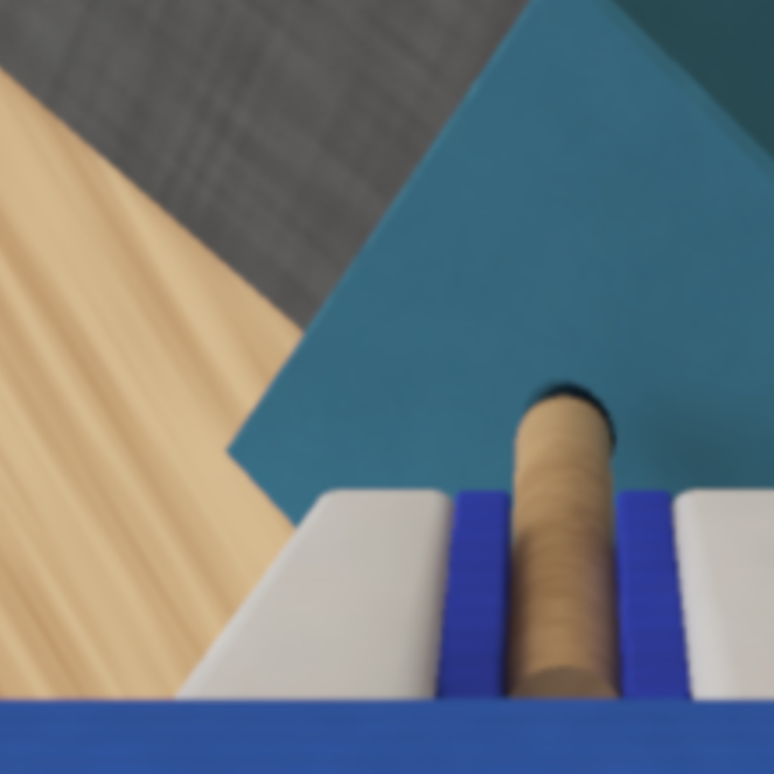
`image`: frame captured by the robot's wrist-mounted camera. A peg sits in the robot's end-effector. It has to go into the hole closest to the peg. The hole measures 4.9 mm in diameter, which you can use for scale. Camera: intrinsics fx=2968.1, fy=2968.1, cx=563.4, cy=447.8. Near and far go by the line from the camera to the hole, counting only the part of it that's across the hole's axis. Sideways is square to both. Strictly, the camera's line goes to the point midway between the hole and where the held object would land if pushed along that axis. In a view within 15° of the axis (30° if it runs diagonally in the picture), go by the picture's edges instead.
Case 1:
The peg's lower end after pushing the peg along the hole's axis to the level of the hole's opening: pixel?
(623, 411)
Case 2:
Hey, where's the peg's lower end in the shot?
(563, 442)
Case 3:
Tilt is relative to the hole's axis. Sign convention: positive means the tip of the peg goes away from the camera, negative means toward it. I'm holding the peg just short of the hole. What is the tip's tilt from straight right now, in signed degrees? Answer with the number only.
28.7
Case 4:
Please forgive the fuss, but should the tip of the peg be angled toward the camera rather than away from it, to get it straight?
Yes
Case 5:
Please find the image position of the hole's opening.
(569, 433)
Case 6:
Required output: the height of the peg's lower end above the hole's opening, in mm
5 mm
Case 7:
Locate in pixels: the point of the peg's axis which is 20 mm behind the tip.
(563, 593)
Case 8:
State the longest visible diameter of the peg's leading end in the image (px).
93 px
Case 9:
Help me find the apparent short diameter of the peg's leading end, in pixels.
88 px
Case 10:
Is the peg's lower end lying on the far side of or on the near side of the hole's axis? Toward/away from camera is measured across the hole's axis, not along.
Near side
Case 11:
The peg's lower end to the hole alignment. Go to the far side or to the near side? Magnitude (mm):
Far side, 3 mm
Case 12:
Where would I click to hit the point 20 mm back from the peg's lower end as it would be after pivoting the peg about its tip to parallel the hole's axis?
(306, 576)
